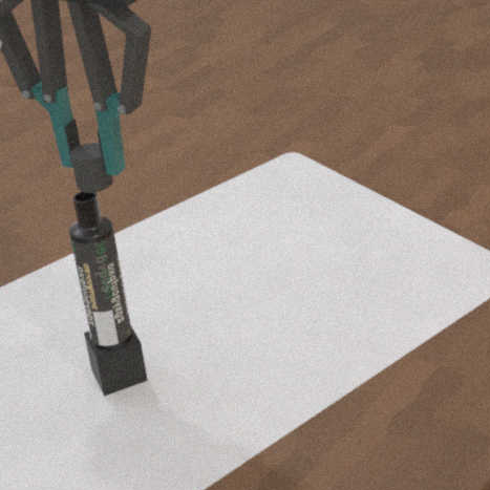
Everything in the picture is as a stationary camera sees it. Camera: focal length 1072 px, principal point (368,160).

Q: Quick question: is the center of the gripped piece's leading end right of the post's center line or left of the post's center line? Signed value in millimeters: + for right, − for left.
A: +7.1

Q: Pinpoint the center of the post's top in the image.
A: (84,196)

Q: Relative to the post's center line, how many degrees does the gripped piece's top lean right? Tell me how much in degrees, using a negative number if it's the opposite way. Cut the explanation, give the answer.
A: 0

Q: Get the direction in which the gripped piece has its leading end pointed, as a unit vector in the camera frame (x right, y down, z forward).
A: [0.03, 0.87, 0.49]

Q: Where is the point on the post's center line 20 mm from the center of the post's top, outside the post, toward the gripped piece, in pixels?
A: (79,167)

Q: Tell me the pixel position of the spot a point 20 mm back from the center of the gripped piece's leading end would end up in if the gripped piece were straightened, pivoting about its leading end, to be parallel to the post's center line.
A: (89,153)

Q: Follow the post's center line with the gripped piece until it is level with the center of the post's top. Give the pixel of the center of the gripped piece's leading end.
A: (98,199)

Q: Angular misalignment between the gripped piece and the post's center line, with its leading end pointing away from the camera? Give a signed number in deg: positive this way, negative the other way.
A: 0

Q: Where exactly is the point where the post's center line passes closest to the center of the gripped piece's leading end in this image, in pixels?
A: (81,180)

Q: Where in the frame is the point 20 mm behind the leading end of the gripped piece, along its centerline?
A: (89,153)

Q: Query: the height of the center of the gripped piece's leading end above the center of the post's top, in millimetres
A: 10.9 mm

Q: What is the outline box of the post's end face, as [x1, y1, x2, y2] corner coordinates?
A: [72, 190, 96, 202]

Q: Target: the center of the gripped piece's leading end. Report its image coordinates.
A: (95,183)

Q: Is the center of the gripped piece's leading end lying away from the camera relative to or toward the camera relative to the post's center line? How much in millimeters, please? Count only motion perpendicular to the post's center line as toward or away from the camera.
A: Toward, 6.2 mm

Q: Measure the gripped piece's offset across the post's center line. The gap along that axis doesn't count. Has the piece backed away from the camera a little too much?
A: No
